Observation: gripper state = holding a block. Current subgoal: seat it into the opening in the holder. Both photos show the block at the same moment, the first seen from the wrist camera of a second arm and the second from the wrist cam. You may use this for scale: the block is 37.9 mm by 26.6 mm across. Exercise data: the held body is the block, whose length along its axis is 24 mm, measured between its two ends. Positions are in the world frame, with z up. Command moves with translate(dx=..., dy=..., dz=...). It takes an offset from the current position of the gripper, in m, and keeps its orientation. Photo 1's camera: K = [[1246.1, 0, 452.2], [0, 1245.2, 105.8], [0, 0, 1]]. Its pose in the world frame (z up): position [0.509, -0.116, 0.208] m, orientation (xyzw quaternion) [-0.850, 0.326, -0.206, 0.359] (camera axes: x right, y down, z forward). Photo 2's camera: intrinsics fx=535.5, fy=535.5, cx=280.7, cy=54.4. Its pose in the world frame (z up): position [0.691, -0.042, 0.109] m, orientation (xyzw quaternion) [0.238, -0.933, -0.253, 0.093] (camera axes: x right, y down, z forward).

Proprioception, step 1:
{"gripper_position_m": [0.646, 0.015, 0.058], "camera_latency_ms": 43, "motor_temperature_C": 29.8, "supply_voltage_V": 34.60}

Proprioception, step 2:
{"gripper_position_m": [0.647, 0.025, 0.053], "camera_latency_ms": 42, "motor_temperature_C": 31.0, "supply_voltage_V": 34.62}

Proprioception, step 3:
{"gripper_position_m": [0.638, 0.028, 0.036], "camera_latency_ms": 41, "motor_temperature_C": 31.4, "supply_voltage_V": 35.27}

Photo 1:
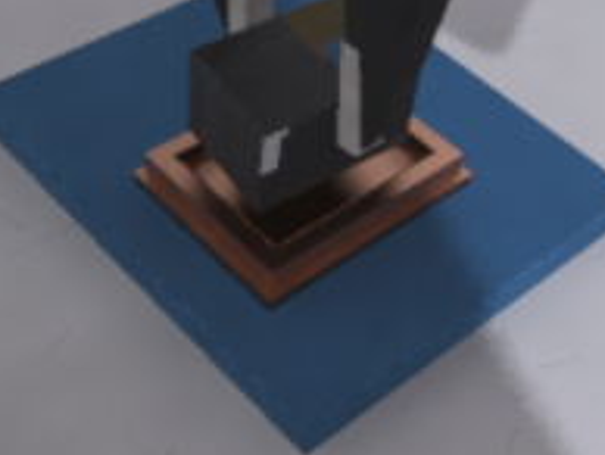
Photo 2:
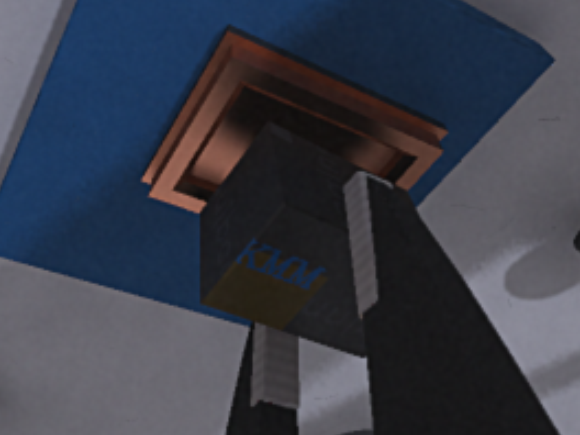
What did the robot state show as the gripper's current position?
[0.638, 0.028, 0.036]

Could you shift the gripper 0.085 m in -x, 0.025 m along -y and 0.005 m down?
translate(dx=-0.085, dy=-0.025, dz=-0.005)

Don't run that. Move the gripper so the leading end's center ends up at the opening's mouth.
translate(dx=0.002, dy=0.000, dz=-0.006)
